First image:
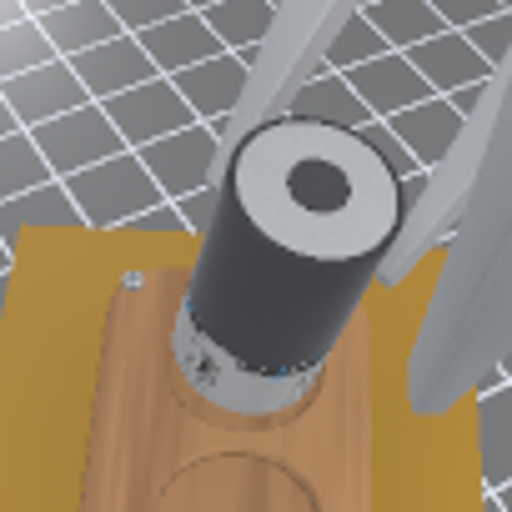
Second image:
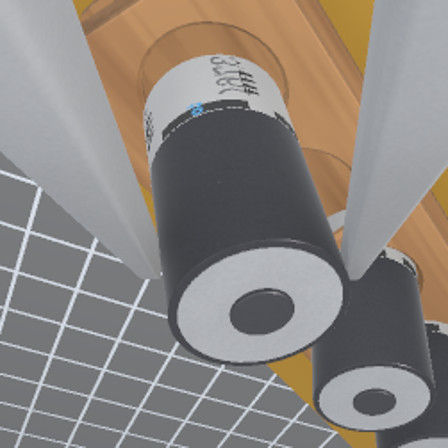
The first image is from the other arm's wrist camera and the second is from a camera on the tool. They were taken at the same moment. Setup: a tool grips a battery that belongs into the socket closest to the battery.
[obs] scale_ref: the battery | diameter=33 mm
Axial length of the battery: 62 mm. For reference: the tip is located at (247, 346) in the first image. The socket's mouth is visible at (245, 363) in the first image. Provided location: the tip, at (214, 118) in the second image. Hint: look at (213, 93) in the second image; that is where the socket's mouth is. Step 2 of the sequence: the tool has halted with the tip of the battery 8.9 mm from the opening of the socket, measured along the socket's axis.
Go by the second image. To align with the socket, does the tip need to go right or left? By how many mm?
1 mm left
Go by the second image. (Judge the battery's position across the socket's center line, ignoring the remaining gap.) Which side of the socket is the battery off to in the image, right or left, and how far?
Right, 1 mm
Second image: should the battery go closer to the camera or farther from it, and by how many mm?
closer to the camera, 1 mm
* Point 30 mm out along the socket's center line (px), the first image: (250, 281)
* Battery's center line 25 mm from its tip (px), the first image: (272, 289)
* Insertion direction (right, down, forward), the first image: [0.03, 0.52, 0.85]
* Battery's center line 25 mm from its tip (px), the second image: (230, 184)
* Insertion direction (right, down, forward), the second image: [0.01, -0.73, 0.69]
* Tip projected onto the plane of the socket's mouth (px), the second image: (217, 98)
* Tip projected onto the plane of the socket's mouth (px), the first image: (245, 369)
